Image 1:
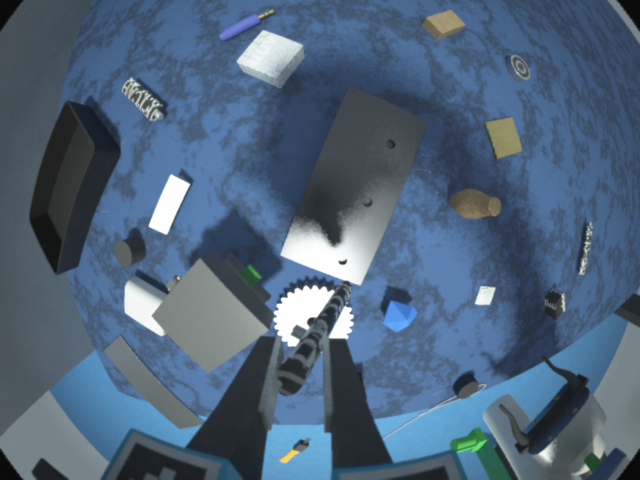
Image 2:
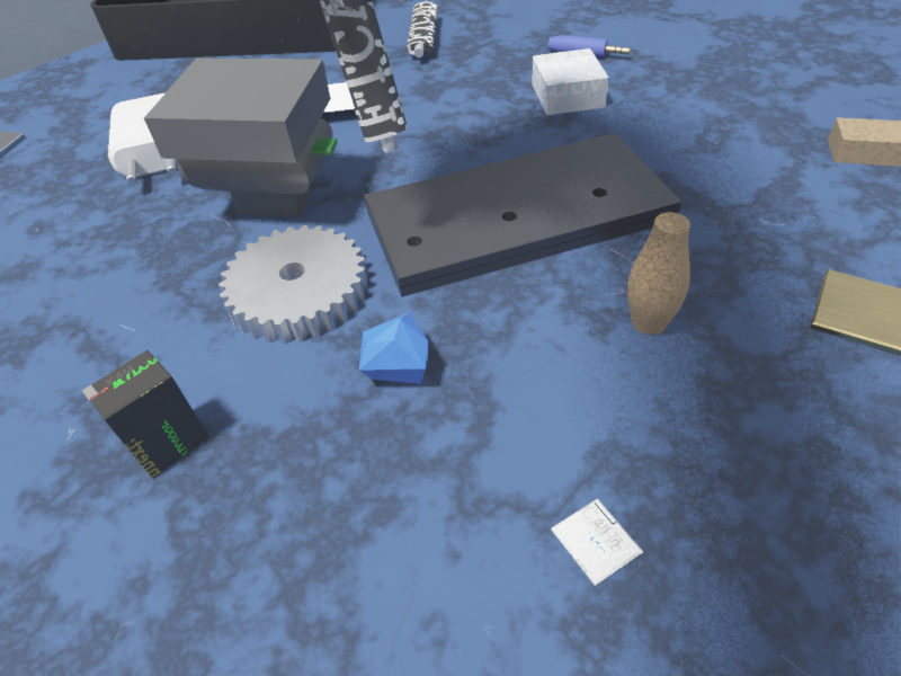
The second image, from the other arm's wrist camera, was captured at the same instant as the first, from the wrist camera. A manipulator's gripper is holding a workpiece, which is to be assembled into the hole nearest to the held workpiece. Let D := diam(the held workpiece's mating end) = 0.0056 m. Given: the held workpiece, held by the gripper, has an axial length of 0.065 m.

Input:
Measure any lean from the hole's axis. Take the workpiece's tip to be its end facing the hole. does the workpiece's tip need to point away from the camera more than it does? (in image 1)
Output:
no
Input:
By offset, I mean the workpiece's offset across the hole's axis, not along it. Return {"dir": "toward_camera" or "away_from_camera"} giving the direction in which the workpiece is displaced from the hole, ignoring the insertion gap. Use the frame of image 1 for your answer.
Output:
{"dir": "away_from_camera"}
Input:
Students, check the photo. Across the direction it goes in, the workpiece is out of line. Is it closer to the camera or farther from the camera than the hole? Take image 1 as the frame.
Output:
Farther
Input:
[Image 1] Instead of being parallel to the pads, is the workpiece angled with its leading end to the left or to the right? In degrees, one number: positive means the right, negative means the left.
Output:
18
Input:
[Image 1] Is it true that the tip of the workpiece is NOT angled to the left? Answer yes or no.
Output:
yes
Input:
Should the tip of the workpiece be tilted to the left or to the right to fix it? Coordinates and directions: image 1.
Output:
The tip should be tilted to the left.
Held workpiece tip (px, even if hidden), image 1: (344, 290)
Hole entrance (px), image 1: (342, 261)
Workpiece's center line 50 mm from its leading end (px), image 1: (309, 347)
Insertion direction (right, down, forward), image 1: [0.00, -0.19, 0.98]
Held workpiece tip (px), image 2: (391, 149)
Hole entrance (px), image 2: (414, 241)
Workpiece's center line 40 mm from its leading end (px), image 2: (355, 31)
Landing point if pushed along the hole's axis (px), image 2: (404, 241)
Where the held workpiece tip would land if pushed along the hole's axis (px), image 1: (338, 265)
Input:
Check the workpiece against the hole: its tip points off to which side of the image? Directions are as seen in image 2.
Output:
Right
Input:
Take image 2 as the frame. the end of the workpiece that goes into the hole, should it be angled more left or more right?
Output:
left
